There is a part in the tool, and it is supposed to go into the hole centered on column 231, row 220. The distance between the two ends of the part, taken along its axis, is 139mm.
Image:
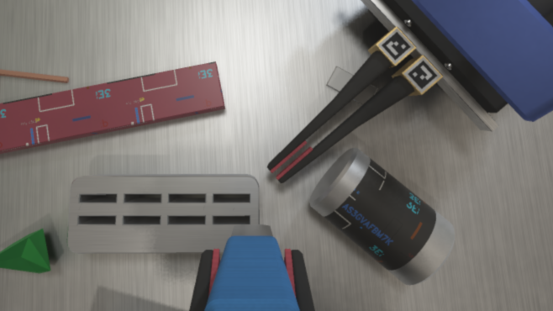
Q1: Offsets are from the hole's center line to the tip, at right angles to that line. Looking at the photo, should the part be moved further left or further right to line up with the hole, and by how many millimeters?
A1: Further left, 12 mm
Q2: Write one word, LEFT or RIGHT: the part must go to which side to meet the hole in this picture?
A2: LEFT
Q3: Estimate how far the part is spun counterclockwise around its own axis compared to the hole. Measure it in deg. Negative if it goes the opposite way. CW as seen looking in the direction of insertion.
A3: 0
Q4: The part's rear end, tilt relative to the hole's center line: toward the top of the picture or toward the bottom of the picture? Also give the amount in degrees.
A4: 0 degrees
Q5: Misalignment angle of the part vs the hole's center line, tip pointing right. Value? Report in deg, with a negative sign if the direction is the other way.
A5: 1
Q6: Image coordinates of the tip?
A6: (252, 225)
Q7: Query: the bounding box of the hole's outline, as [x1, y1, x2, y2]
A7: [212, 215, 249, 224]
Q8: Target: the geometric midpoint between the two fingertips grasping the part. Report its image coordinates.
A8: (252, 256)
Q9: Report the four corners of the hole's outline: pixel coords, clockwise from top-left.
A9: (213, 215), (249, 215), (249, 224), (212, 224)
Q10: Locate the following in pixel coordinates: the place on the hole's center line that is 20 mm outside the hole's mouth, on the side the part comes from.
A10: (229, 225)
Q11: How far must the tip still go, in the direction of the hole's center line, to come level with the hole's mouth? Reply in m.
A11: Unclear when looking along the axis: roughly 0.014 to 0.041 m. A look from the side would settle it.
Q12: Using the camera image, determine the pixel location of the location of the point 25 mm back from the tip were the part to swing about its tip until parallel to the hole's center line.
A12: (252, 233)
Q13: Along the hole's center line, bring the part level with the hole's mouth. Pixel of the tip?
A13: (251, 219)
